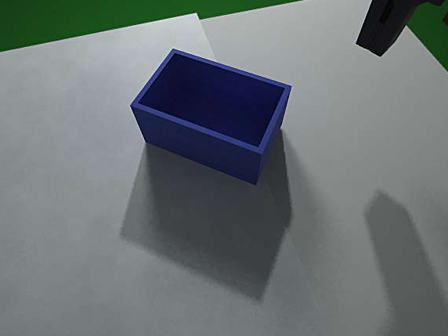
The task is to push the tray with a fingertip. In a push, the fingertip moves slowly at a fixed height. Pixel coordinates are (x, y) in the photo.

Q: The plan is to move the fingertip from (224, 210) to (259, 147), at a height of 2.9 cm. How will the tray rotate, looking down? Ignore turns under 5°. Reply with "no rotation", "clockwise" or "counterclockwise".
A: counterclockwise
